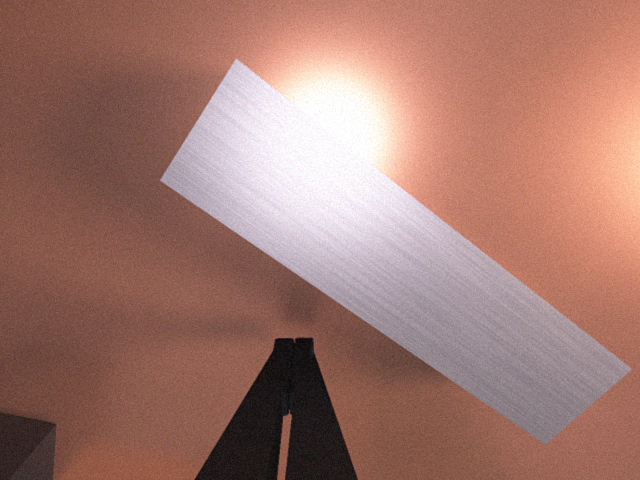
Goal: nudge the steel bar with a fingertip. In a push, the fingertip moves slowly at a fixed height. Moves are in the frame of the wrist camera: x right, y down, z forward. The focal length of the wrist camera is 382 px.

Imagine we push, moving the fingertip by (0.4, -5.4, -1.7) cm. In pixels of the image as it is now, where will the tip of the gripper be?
(304, 186)

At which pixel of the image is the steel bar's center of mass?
(403, 262)

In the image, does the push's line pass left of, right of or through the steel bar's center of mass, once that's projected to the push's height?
Left of it

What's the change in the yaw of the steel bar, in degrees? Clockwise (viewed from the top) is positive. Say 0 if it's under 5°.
20
